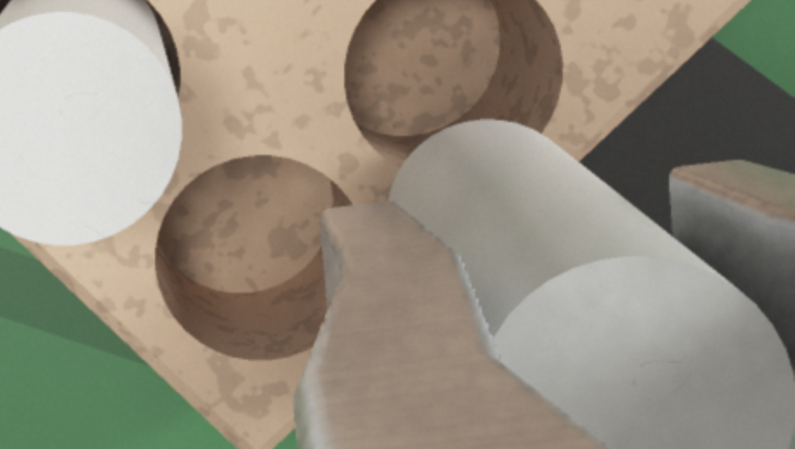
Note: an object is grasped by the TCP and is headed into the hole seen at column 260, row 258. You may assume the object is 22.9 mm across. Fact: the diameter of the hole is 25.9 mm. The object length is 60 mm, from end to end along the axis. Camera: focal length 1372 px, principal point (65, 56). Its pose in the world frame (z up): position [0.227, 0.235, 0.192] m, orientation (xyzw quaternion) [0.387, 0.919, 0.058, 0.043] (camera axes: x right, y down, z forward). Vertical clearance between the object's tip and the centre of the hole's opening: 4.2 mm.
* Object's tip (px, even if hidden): (485, 214)
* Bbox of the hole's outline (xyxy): [155, 155, 367, 359]
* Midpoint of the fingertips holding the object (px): (544, 311)
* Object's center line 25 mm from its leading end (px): (531, 273)
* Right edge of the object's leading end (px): (575, 216)
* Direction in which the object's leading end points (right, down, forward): [0.12, -0.13, 0.99]
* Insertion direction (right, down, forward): [0.03, -0.14, 0.99]
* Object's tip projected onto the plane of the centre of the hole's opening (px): (475, 205)
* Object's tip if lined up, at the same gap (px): (264, 269)
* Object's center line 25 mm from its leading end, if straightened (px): (552, 277)
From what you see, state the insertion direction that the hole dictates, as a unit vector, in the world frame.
[0.00, 0.00, -1.00]
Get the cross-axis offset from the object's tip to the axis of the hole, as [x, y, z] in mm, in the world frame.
[22.8, -13.5, 0.0]
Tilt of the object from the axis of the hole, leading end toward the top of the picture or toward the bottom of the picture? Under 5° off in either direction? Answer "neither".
neither
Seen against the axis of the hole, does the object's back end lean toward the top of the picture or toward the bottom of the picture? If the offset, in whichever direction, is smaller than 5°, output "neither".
neither
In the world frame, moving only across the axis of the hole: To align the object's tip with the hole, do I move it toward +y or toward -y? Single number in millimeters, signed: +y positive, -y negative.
-14
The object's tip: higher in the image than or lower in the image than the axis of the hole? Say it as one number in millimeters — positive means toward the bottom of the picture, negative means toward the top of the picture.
-7
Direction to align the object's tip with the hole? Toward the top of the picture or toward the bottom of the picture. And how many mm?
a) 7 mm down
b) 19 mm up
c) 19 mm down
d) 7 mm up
a
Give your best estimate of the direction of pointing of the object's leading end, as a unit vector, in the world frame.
[-0.05, 0.07, -1.00]
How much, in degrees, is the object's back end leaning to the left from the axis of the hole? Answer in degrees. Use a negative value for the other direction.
+5
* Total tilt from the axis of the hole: 5°
